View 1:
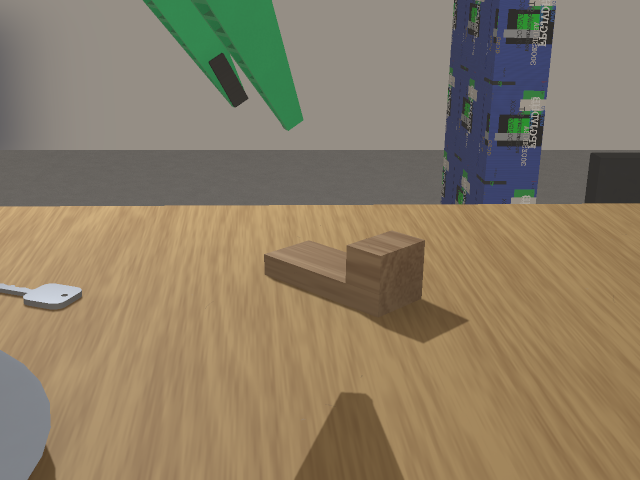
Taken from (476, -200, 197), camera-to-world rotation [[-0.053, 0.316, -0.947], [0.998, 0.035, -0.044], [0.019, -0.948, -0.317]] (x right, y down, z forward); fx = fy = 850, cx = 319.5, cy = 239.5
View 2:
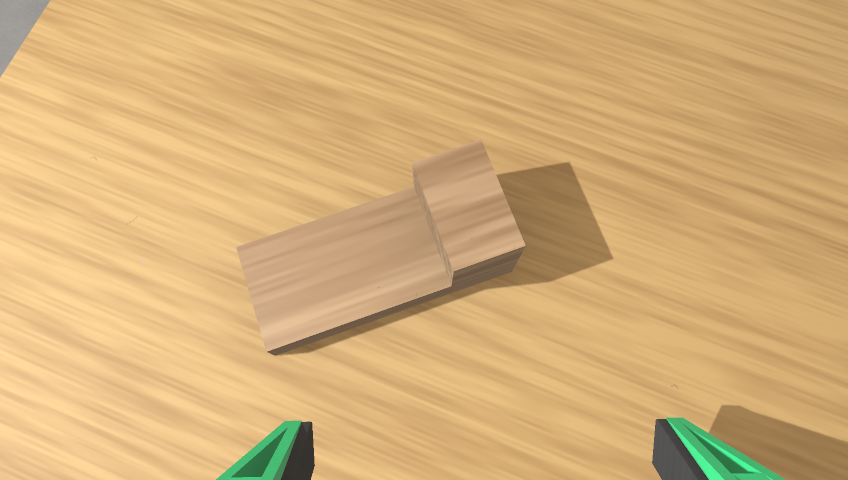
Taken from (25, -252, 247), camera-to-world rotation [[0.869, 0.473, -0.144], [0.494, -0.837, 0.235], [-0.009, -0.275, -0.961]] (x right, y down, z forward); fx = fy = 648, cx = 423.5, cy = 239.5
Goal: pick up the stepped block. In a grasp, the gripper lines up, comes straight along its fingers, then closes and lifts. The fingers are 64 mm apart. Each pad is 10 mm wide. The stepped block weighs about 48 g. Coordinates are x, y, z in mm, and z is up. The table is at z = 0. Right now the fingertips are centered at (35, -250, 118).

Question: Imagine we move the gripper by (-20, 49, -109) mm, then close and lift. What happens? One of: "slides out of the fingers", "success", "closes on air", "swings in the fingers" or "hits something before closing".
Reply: hits something before closing
